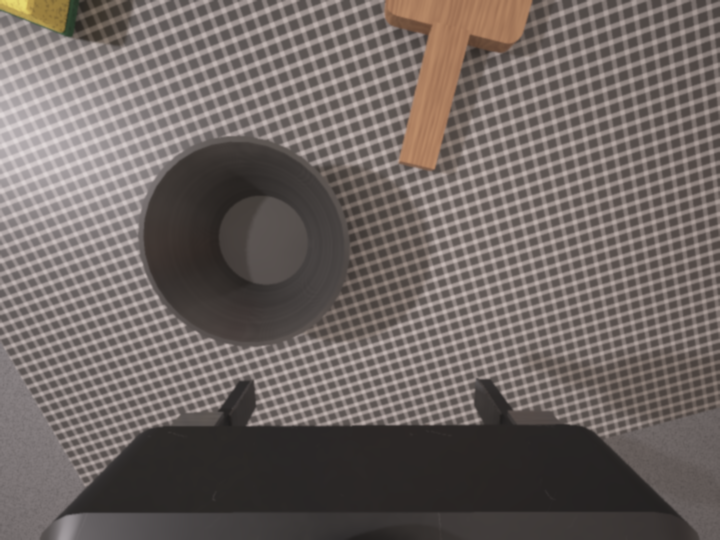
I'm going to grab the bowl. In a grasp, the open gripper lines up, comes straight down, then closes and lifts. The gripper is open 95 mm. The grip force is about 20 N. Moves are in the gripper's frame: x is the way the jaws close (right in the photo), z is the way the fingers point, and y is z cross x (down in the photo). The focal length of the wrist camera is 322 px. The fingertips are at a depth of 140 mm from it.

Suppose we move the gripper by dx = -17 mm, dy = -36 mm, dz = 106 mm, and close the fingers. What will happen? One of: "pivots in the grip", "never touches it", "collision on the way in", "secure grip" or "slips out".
pivots in the grip

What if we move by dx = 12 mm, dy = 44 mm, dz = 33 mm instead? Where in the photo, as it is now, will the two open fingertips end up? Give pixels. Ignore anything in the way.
[301, 429] and [471, 429]

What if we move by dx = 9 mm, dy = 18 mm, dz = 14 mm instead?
[284, 410] and [480, 409]

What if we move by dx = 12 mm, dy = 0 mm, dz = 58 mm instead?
[306, 338] and [462, 337]

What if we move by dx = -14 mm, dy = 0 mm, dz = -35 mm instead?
[177, 453] and [466, 452]

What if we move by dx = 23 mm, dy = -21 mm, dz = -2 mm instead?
[304, 350] and [534, 349]

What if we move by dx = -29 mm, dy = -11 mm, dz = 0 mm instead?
[185, 371] and [406, 369]

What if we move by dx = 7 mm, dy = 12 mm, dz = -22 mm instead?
[257, 454] and [511, 453]

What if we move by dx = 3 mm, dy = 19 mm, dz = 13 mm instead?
[273, 412] and [469, 411]
